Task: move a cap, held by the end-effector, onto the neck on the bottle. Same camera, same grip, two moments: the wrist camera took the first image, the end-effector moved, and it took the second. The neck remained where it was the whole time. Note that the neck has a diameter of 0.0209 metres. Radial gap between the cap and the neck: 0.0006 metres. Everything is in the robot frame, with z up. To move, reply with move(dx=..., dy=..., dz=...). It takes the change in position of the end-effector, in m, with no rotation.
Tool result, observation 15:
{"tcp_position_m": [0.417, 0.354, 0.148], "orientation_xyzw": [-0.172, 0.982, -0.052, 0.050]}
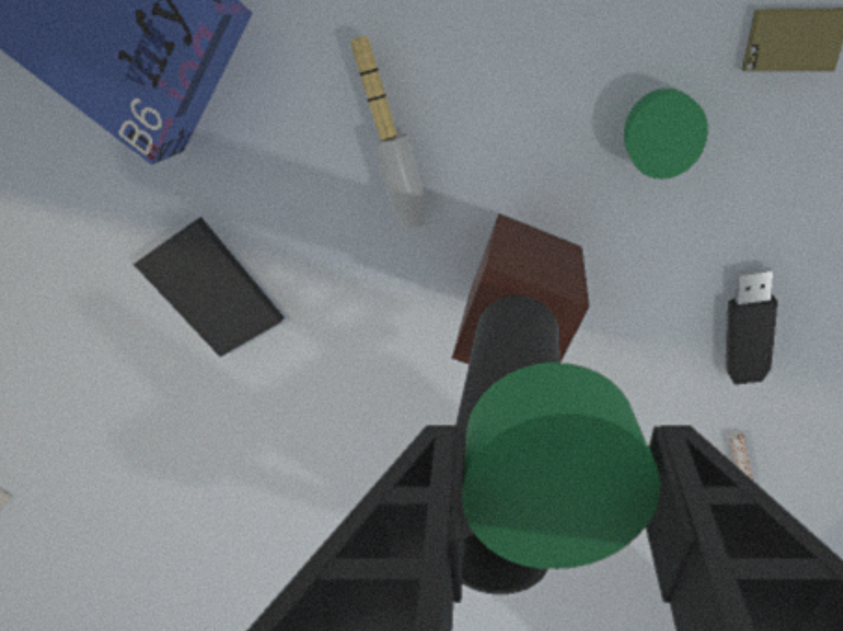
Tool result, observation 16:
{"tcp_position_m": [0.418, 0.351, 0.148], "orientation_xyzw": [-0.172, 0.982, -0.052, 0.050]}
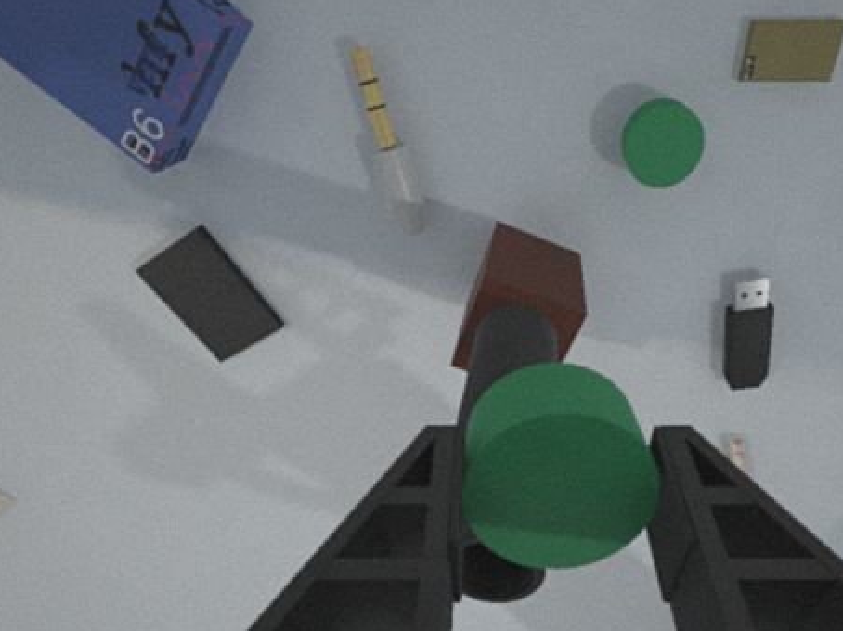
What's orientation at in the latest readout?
[-0.172, 0.982, -0.052, 0.050]
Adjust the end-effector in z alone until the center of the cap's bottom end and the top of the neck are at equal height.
move(dx=0.000, dy=0.000, dz=-0.005)
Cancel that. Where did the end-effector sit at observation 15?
[0.417, 0.354, 0.148]
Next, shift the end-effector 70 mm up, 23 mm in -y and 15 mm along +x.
move(dx=0.015, dy=-0.023, dz=0.070)
